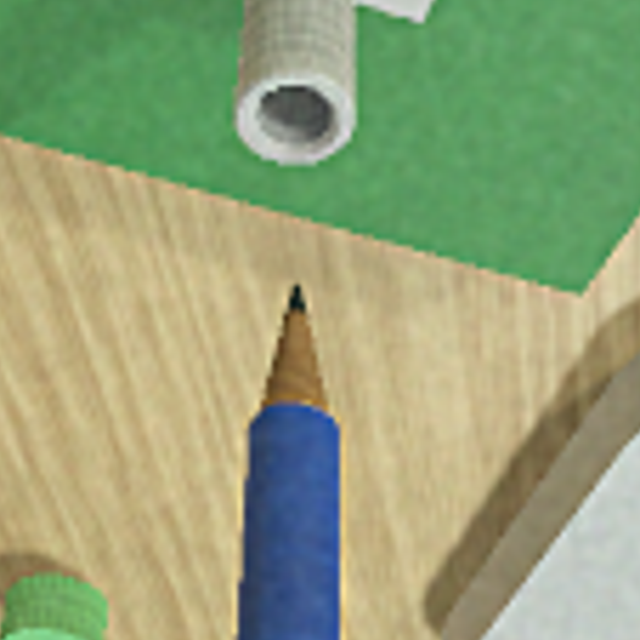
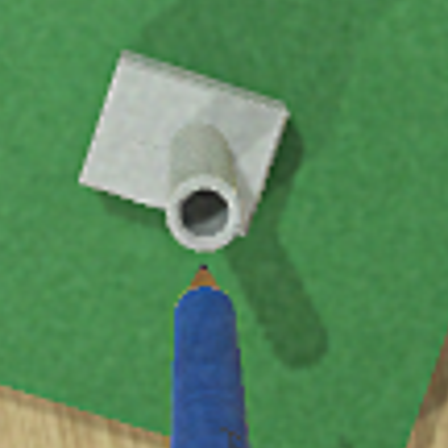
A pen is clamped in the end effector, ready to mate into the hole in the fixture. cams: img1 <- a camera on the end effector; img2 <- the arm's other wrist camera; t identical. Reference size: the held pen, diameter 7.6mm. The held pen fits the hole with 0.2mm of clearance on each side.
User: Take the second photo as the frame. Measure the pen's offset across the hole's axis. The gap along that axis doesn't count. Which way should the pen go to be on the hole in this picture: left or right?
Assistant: right
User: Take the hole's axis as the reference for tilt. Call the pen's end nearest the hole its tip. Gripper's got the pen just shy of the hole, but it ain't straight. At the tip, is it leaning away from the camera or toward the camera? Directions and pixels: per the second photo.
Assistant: Toward
